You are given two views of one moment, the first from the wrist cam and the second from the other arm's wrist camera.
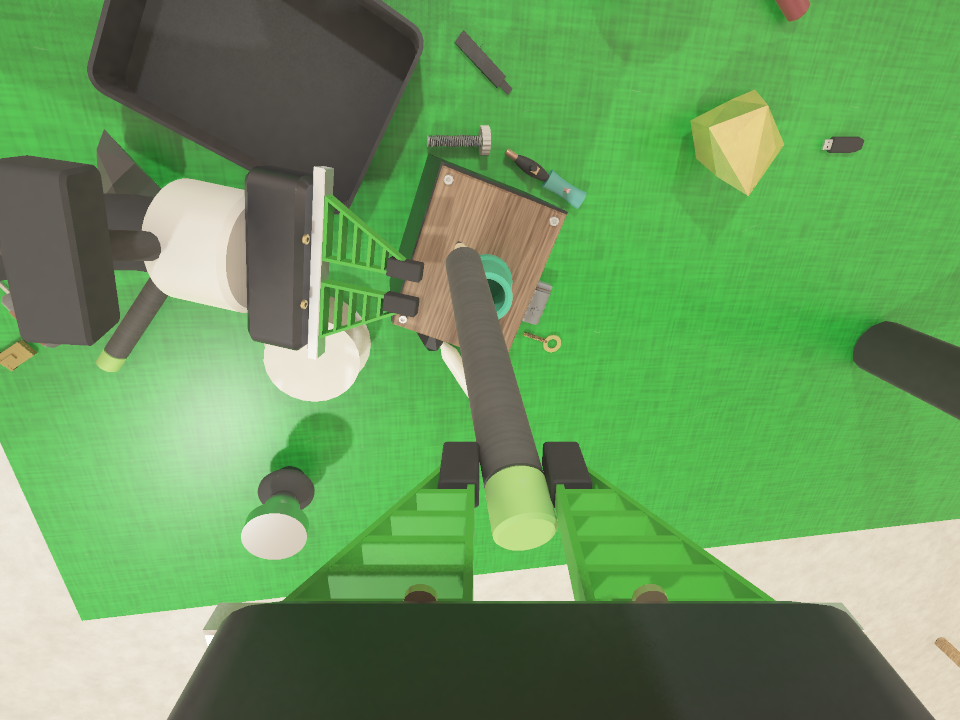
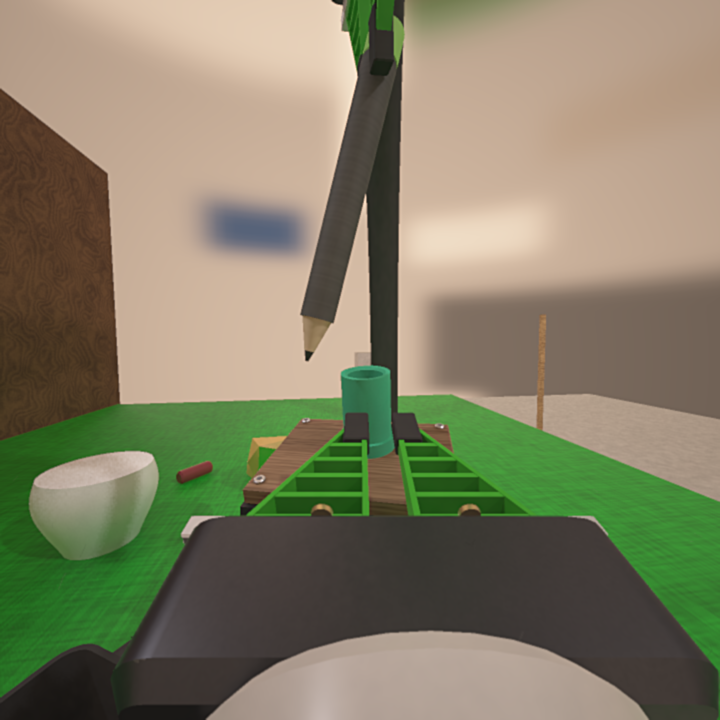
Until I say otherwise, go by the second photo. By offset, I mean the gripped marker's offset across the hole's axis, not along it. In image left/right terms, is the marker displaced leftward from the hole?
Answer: Yes

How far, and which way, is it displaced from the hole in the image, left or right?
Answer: 27.6 mm left

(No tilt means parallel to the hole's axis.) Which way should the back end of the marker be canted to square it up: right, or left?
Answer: It should be canted left.

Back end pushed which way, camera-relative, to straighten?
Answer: Toward the camera.

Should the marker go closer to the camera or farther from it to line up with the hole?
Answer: Farther
